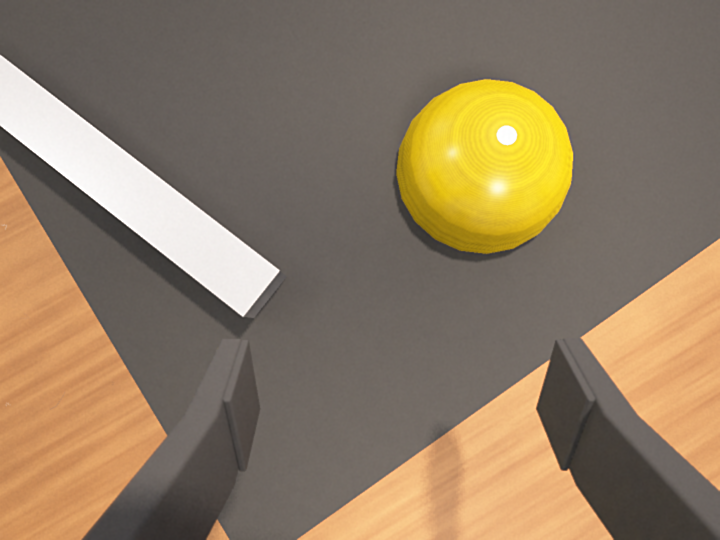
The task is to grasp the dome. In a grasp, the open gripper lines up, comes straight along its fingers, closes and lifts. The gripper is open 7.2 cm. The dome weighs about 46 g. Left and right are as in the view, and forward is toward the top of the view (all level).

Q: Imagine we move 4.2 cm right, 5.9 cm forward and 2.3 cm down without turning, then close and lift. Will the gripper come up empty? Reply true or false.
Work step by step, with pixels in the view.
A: Open fingertips: (412, 176) and (642, 176)
Their height above the table: 3.7 cm
Way in: clear.
Between the pads: nothing. They close 0.5 cm short of it.
Answer: true
